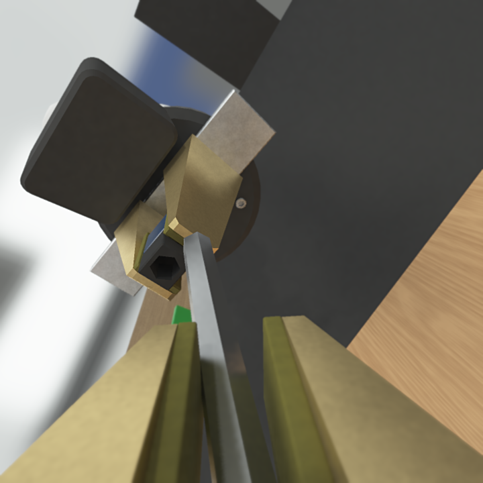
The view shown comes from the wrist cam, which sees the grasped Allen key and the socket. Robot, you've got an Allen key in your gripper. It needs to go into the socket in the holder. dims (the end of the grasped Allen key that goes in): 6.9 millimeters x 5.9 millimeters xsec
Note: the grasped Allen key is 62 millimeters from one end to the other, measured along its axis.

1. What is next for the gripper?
Tilt the Allen key's back end 5° left and 6° toward the camera, pivoting on its tip. Twist it 24° counterclockwise, as seen from its back end. Shift the Allen key 7.1 mm left and 9.1 mm away from the camera. Then guide it straight in.
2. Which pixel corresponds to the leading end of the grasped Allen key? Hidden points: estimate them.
(196, 243)
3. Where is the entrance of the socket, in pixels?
(165, 268)
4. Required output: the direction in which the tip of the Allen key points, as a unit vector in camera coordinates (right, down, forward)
[-0.22, -0.51, 0.83]
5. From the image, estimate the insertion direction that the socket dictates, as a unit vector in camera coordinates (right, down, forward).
[-0.16, -0.41, 0.90]
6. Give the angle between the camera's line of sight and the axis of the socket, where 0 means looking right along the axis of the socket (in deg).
30°
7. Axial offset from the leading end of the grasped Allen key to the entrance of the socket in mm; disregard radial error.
3.8 mm
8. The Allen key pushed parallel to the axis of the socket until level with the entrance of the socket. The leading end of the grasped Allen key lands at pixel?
(195, 237)
